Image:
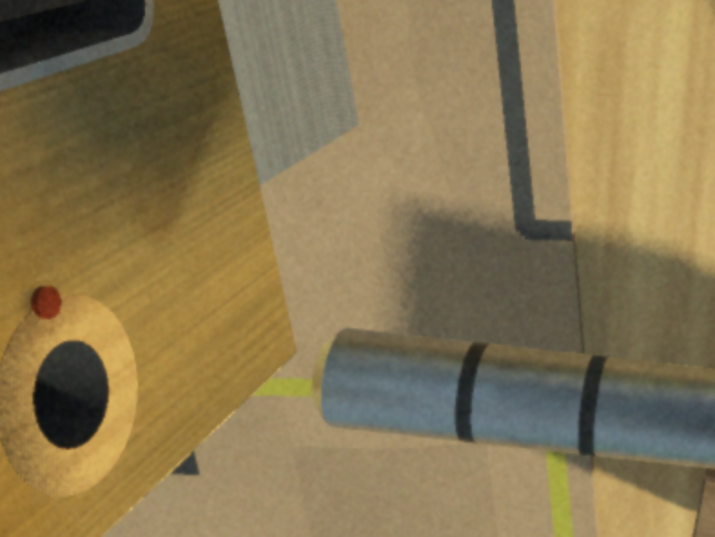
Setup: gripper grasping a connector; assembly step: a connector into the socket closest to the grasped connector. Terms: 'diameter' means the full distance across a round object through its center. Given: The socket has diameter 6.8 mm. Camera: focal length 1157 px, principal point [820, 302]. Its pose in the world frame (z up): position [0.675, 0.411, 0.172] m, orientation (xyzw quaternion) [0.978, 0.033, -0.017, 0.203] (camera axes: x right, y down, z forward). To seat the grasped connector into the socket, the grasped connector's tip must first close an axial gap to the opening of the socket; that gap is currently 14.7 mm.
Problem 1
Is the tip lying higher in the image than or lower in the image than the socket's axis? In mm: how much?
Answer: 1.2 mm higher

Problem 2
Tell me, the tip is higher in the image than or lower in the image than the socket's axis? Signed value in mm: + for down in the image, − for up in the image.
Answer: -1.2

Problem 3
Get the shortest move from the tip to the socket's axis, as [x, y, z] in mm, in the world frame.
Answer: [0.0, 0.2, 2.9]

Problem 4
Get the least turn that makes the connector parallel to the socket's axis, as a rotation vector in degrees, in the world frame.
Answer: [0, -3, 9]

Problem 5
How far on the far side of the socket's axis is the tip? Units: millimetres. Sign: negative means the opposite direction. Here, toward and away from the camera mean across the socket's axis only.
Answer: 2.6

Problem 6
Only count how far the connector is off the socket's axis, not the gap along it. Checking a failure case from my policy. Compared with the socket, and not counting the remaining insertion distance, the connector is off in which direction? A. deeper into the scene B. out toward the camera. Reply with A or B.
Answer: A

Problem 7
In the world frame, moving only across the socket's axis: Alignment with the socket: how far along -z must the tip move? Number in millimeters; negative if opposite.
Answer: -2.9

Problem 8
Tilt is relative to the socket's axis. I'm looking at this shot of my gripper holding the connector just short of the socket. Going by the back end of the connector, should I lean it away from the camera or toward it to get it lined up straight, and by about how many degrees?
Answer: Toward the camera, 6°

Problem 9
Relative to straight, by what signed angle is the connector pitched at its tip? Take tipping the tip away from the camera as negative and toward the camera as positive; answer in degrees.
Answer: +6°

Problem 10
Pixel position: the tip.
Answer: [325, 375]

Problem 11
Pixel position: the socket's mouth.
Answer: [72, 394]

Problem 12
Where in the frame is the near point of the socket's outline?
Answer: [32, 394]

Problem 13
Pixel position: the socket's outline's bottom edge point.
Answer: [69, 449]

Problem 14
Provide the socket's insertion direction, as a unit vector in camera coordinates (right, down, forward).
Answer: [-1.00, 0.00, 0.05]

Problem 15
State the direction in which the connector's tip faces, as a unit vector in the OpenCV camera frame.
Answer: [-0.99, -0.12, -0.05]

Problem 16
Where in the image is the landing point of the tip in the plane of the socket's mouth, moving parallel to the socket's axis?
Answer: [101, 375]
